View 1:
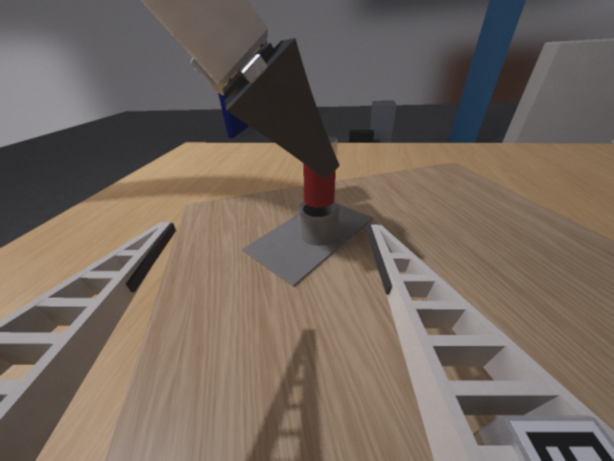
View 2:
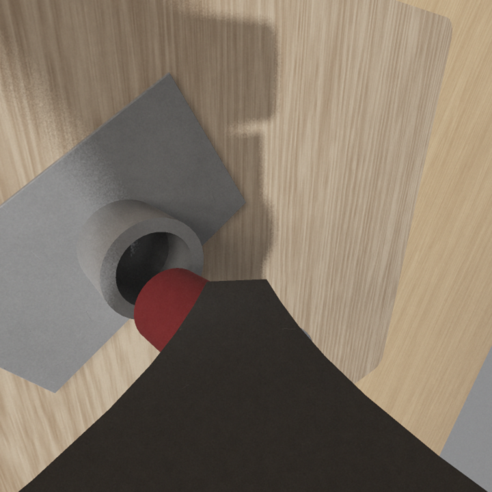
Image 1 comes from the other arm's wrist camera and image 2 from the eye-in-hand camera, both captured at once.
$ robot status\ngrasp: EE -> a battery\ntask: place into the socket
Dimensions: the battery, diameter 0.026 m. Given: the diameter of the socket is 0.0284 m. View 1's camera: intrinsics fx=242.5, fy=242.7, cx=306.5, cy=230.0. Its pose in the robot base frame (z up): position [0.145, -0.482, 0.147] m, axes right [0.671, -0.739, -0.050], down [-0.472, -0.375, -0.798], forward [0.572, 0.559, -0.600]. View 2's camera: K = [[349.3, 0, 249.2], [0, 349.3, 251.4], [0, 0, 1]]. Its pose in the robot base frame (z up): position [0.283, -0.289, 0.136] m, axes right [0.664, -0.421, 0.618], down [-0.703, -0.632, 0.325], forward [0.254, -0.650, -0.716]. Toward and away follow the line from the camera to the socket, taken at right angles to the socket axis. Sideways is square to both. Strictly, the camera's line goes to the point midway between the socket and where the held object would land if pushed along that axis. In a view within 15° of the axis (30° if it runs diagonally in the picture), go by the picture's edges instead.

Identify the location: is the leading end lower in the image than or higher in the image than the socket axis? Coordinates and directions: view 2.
lower
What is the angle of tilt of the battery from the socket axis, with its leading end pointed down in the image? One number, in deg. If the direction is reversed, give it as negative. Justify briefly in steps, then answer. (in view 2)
Leading end at (170, 305)
10 mm back along its center line: (186, 316)
If it were straight, that would be at (185, 319)
The difference has a component of 3.0 px up in the image
At about 3.31 px/mm, that's 3.0 / 3.31 = 0.9 mm
Its tail end leans asin(0.9 / 10) = 5° that way, so its leading end points down in the image
Answer: 5
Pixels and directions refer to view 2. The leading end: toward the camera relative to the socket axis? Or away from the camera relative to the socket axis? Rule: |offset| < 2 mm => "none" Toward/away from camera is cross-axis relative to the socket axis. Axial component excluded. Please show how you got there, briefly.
View 2: leading end at (170, 305), socket at (156, 270)
View 1: leading end at (319, 200), socket at (318, 208)
Let g be the gap along the axis, d the offset away from view 2's camera, and s the offset downward in view 2
s ≈ 5.4 mm
In view 2 it looks 11.1 mm out along the axis: 0.55 g + 0.83 d - 0.03 s = 11.1
In view 1 it looks 6.4 mm out along the axis: 0.85 g - 0.33 d - 0.41 s = 6.4
Solving: g = 12.3 mm, d = 5.5 mm
Answer: away
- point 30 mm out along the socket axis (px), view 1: (317, 177)
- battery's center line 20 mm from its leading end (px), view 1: (319, 178)
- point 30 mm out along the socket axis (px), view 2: (201, 308)
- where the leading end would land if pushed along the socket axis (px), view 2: (155, 290)
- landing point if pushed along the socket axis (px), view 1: (319, 213)
